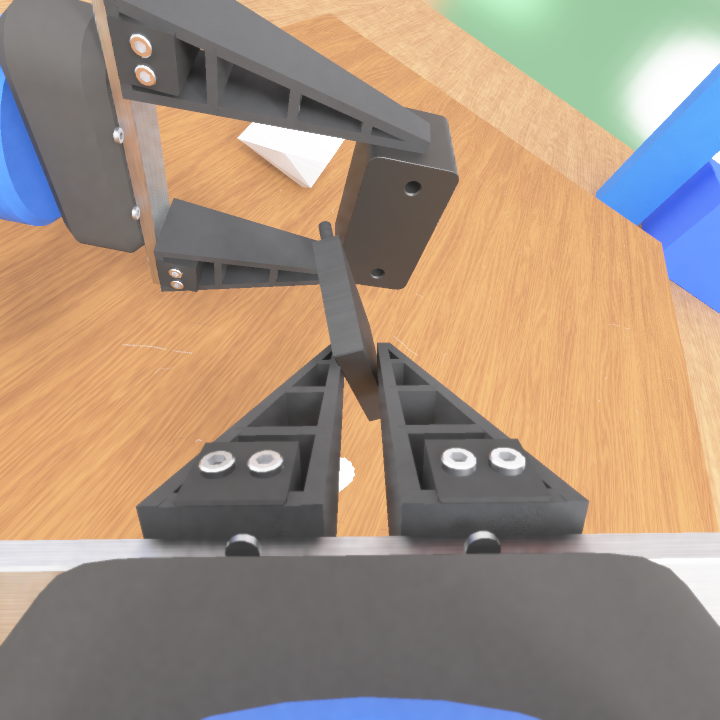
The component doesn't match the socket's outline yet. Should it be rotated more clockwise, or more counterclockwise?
It should be rotated more clockwise.
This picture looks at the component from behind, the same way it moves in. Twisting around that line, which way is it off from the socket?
Counterclockwise.
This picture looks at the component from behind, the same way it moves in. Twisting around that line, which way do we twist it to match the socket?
Clockwise.
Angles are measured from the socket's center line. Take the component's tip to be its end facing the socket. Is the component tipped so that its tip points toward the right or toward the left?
Its tip points toward the left.
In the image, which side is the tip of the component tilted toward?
Left
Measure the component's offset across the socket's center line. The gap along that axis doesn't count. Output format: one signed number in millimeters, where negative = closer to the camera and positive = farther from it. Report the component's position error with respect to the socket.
1.7
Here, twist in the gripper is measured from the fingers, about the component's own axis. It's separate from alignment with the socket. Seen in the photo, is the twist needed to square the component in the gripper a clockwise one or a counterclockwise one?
It's a clockwise twist.
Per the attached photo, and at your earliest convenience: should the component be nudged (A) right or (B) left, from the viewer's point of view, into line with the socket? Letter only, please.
A
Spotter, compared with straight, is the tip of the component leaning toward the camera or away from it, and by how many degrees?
Toward the camera, 2.4°
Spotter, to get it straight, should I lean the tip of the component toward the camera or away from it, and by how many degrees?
Away from the camera, 2.4°
